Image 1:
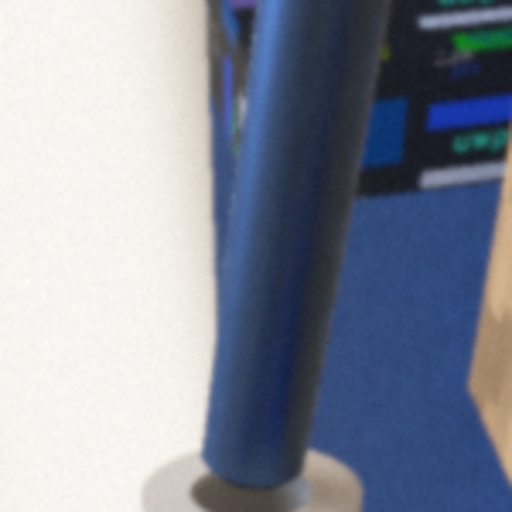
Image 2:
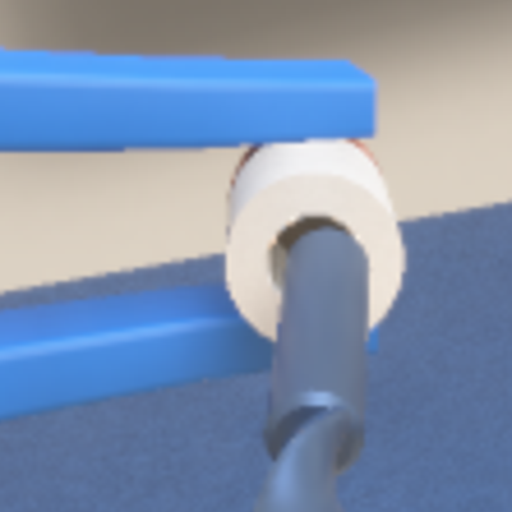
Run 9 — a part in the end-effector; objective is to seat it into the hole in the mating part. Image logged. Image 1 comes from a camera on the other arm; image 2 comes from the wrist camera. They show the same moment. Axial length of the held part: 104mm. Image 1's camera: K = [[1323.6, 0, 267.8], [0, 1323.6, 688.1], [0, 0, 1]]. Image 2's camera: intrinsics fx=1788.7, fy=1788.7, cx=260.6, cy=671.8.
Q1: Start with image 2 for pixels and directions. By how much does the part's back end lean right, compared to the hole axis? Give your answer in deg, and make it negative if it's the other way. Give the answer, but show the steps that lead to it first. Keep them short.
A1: Leading end at (327, 266)
50 mm back along its center line: (312, 455)
If it were straight, that would be at (344, 390)
The difference has a component of 31.1 px left
At about 9.71 px/mm, that's 31.1 / 9.71 = 3.2 mm
Its back end leans asin(3.2 / 50) = 4° that way, so its leading end points right
So: -4
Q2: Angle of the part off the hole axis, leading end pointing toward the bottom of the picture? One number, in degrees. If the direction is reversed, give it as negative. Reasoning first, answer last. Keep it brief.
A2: Leading end at (327, 266)
50 mm back along its center line: (312, 455)
If it were straight, that would be at (344, 390)
The difference has a component of 67.2 px toward the bottom of the picture
At about 9.26 px/mm, that's 67.2 / 9.26 = 7.3 mm
Its back end leans asin(7.3 / 50) = 8° that way, so its leading end points toward the top of the picture
So: -8
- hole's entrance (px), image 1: (251, 491)
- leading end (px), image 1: (251, 467)
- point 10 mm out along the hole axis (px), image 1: (250, 399)
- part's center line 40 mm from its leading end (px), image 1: (316, 51)
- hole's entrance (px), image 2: (314, 263)
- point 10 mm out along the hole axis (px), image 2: (316, 283)
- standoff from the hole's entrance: 1.8 mm
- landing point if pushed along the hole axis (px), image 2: (327, 262)
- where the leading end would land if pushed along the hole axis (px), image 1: (251, 483)
